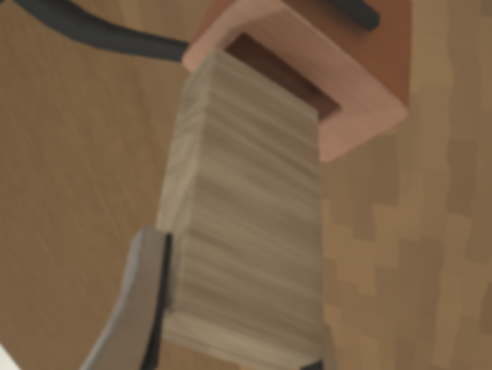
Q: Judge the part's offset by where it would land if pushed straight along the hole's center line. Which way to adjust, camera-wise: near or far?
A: Near.

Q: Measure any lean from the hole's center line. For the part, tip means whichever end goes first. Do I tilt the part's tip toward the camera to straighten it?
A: Yes.

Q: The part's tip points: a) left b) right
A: a

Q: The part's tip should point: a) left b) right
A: b

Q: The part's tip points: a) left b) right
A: a

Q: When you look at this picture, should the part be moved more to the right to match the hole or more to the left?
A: right
